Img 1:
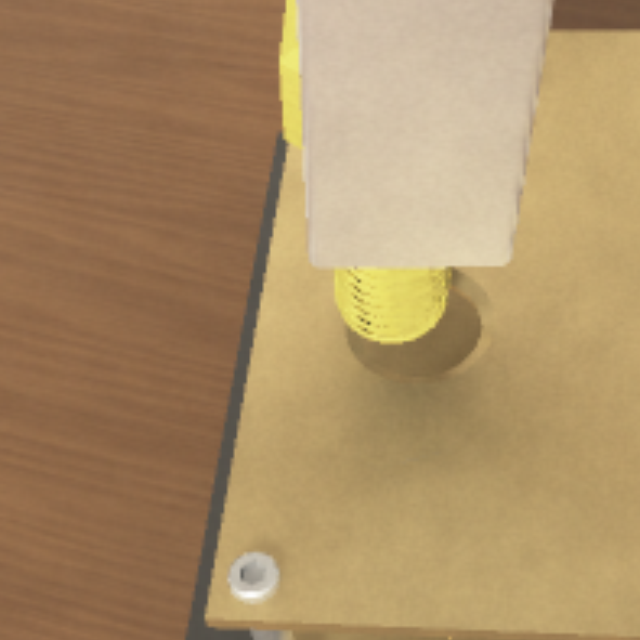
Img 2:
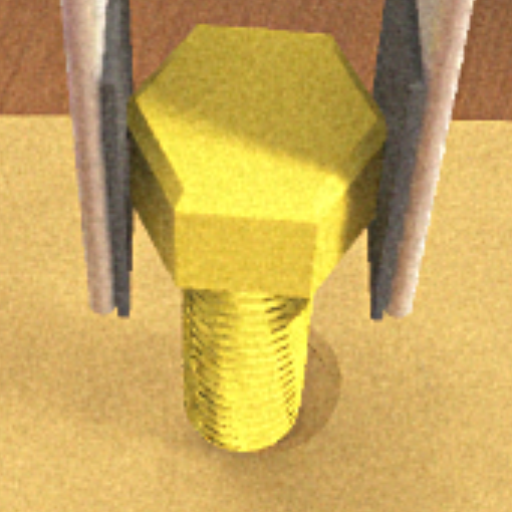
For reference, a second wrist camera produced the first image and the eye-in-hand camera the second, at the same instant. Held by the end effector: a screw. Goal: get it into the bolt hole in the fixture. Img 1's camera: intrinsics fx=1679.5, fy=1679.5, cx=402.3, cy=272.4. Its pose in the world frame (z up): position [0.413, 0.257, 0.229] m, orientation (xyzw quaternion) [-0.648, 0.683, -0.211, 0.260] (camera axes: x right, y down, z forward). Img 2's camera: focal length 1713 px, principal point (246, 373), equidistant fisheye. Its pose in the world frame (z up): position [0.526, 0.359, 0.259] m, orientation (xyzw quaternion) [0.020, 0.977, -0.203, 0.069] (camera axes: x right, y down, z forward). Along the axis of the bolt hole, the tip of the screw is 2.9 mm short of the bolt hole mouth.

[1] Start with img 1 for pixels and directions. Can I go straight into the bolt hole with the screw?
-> Not yet. Tilt the screw's top 5.1° to the left and 10.2° away from the viewer, pivoting on its leading end. Shift the screw 3.4 mm to the right and 3.2 mm toward the viewer. Then push it straight in.
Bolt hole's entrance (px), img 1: (420, 322)
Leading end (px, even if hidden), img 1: (391, 294)
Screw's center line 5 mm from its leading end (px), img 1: (392, 276)
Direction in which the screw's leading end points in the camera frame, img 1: [-0.03, 0.49, 0.87]
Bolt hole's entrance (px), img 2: (265, 383)
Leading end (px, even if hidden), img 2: (241, 401)
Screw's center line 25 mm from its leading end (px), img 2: (246, 303)
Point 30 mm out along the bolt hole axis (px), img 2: (233, 287)
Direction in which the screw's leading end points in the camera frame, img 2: [-0.03, 0.49, 0.87]
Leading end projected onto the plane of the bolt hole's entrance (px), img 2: (245, 409)
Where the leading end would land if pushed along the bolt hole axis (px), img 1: (393, 307)
